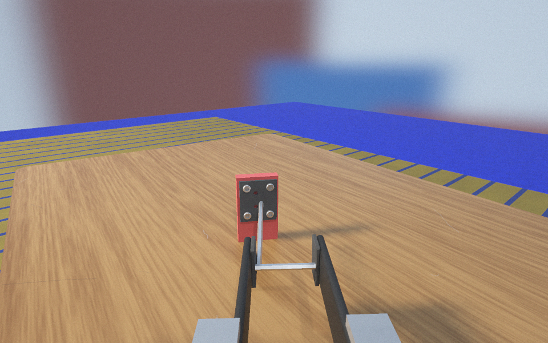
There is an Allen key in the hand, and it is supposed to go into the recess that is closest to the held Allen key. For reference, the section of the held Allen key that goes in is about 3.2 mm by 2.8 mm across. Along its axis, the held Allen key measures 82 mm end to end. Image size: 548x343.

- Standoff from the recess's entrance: 16.0 mm
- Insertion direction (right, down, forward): [-0.19, -0.31, 0.93]
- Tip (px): (261, 203)
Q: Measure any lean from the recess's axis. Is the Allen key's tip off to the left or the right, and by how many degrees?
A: The right, 9°
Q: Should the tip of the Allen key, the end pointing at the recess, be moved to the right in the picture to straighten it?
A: No
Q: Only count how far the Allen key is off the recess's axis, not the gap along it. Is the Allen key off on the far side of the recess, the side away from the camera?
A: Yes
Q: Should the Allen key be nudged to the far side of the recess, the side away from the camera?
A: No
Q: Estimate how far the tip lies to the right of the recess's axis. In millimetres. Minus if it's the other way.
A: 1.3
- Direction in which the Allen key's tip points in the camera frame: [-0.02, -0.31, 0.95]
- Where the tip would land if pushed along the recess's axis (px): (258, 194)
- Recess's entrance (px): (255, 193)
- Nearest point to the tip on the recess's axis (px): (258, 201)
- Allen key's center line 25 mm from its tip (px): (260, 218)
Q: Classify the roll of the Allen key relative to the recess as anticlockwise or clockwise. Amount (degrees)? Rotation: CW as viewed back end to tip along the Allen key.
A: Unclear from this view: somewhere between 8° clockwise and 53° anticlockwise. A closer look or another angle would help.
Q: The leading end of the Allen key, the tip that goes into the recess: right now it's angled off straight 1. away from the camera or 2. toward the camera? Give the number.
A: 1
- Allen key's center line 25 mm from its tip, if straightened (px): (266, 218)
